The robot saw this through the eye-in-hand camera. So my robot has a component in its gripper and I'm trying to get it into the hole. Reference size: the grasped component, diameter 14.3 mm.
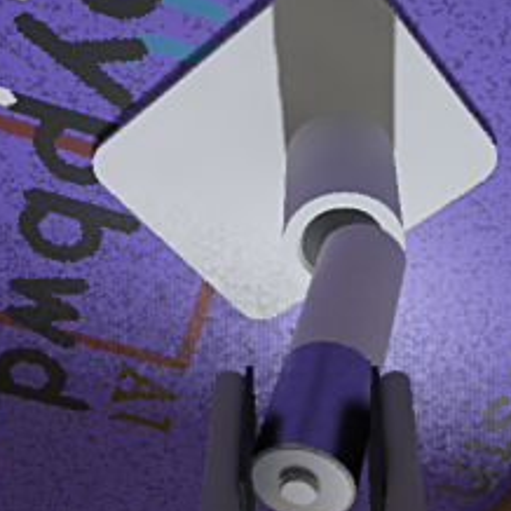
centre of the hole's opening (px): (343, 246)
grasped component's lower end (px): (363, 259)
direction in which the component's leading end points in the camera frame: [0.20, -0.66, 0.73]
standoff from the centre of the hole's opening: 13.2 mm
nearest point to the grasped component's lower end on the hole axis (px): (345, 290)
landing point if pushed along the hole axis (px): (360, 216)
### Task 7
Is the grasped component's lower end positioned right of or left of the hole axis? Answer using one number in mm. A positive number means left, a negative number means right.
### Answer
-3.3
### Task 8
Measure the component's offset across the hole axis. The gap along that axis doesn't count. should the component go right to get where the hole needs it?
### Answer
no
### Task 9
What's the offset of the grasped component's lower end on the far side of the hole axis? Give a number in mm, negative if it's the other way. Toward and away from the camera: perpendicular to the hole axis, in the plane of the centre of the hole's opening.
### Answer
-6.0
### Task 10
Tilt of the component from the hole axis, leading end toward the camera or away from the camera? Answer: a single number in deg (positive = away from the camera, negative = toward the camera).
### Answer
0
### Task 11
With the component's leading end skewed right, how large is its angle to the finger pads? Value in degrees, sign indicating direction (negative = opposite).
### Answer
11
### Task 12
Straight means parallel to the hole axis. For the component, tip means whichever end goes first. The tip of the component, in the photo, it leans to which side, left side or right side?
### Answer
right
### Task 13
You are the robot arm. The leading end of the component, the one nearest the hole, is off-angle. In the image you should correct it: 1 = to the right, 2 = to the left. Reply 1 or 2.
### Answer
2
